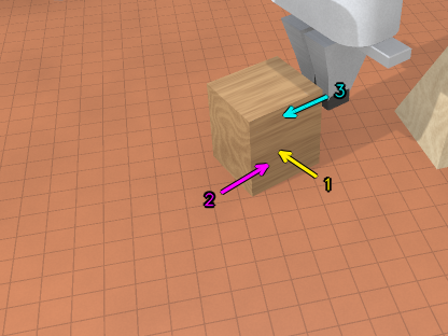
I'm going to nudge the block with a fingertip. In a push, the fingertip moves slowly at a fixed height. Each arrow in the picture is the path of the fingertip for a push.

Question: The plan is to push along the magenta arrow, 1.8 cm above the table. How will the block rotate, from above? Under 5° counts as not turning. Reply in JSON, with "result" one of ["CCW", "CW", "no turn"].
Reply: {"result": "CCW"}
